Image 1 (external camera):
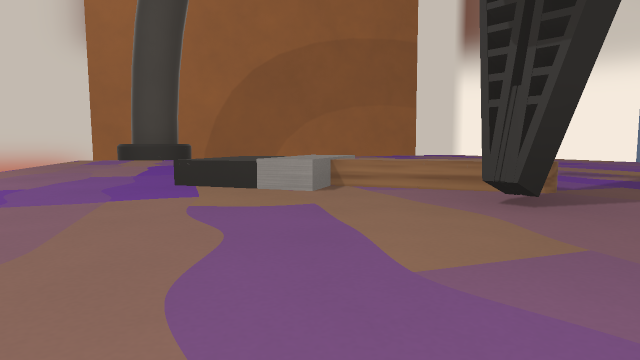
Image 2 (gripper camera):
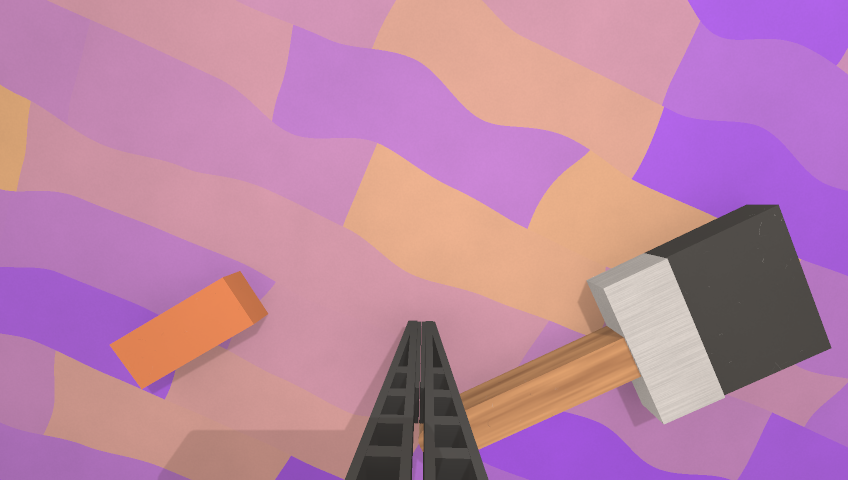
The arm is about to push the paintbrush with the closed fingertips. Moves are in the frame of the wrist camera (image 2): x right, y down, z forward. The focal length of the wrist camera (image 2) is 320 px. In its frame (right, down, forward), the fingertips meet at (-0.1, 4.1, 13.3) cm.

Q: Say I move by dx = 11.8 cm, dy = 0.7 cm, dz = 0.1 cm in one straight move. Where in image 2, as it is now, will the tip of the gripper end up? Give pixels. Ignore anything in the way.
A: (703, 354)

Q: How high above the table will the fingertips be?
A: 0.5 cm

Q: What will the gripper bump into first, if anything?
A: The paintbrush

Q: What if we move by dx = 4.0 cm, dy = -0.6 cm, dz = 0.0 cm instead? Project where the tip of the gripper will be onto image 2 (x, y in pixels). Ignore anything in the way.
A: (516, 324)

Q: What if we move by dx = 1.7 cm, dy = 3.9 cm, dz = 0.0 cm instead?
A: (462, 432)
